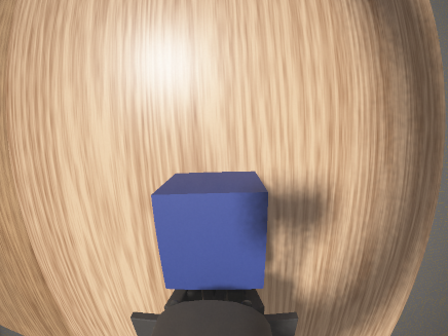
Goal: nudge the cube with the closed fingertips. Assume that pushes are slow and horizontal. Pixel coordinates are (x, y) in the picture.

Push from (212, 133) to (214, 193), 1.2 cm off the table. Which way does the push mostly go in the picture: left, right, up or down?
down

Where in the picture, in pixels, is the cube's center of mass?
(214, 225)

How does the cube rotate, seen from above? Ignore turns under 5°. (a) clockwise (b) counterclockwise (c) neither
c
